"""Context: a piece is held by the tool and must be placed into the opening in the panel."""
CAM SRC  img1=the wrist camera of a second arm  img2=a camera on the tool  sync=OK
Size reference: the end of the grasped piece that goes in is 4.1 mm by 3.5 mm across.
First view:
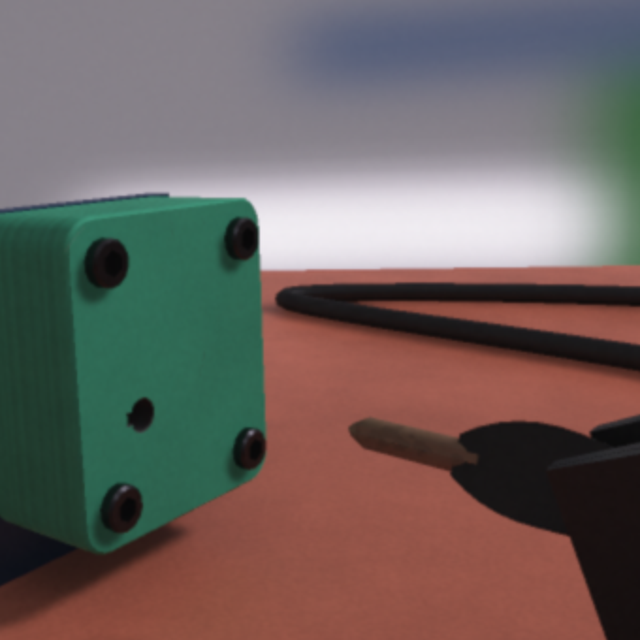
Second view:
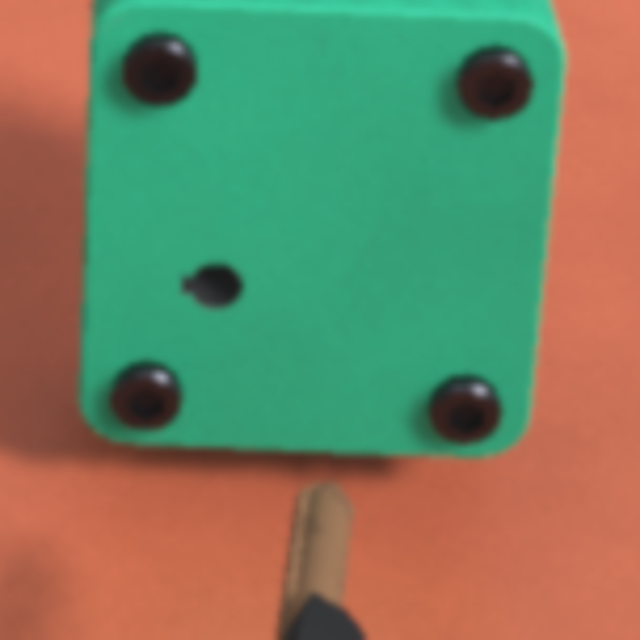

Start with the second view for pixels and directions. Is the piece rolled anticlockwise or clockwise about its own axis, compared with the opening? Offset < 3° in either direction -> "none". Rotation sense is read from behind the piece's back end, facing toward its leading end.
clockwise
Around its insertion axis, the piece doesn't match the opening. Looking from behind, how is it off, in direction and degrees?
Clockwise by 25°
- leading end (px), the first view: (353, 429)
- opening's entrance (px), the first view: (142, 415)
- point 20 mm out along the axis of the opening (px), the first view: (276, 444)
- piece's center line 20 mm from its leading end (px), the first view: (522, 471)
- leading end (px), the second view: (330, 491)
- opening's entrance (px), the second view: (216, 286)
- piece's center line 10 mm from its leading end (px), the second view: (318, 586)
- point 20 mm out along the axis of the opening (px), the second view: (219, 445)
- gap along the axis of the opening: 25.1 mm
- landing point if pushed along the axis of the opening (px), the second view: (312, 285)
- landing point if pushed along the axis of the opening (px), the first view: (182, 396)
